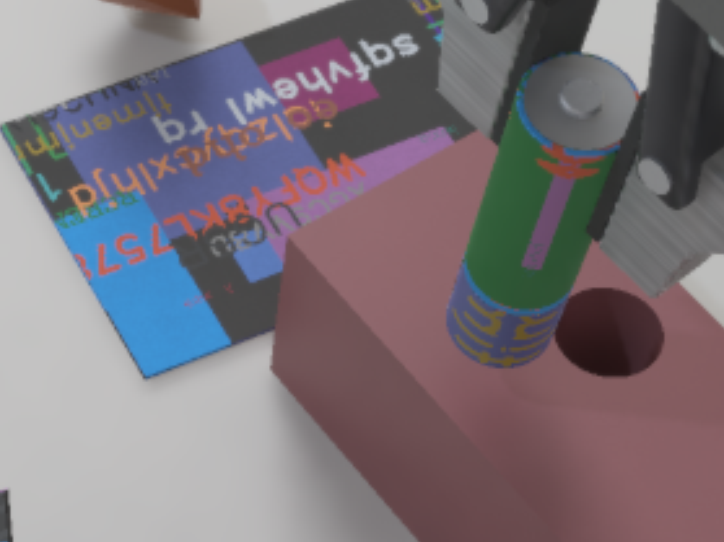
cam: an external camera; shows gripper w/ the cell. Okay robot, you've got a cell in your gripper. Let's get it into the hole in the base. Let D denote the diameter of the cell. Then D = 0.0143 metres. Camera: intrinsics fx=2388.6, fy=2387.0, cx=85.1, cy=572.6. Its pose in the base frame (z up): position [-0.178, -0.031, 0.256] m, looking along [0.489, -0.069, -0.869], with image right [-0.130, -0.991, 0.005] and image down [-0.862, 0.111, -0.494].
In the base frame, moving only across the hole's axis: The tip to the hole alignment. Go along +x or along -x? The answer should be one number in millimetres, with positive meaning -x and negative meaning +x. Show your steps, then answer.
Move right ≈ 14.2 mm, along [-0.45, -0.90, 0.00]
Move to the far side ≈ 9.9 mm, along [0.90, -0.45, 0.00]
x: 14.2 × -0.45 + 9.9 × 0.9 = 2.5 mm
Answer: -2.5

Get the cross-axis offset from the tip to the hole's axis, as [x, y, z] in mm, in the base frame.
[2.5, -17.1, 0.0]

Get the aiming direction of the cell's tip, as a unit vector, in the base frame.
[0.10, 0.01, -0.99]

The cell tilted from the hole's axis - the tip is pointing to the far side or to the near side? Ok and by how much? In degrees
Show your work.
If it were straight, the cell would be seen about 37° from end-on
It's seen about 32° from end-on
Its rear end leans 37 - 32 = 5° to the near side, so its tip points to the far side
Answer: Far side, 5°

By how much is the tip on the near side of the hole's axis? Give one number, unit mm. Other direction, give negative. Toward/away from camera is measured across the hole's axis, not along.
9.9

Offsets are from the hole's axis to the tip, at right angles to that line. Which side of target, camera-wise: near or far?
Near.

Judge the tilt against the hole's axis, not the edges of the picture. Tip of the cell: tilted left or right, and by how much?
Left by 3°

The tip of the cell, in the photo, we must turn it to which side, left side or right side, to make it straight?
right

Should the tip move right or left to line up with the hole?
Right

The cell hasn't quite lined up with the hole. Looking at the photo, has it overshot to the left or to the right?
It has overshot to the left.

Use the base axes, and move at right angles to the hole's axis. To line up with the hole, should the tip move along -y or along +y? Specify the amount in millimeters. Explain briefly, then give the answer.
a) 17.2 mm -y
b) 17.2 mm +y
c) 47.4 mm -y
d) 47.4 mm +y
Move right ≈ 14.2 mm, along [-0.45, -0.90, 0.00]
Move to the far side ≈ 9.9 mm, along [0.90, -0.45, 0.00]
y: 14.2 × -0.9 + 9.9 × -0.45 = -17.2 mm
Answer: a

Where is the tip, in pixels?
(499, 322)

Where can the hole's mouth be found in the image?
(608, 332)

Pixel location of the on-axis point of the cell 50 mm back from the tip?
(580, 102)

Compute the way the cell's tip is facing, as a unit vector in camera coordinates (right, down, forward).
[-0.02, 0.40, 0.92]

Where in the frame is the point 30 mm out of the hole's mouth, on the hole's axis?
(655, 193)

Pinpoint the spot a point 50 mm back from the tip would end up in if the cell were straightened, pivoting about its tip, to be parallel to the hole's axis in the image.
(567, 65)

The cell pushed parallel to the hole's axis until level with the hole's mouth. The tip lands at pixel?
(489, 360)
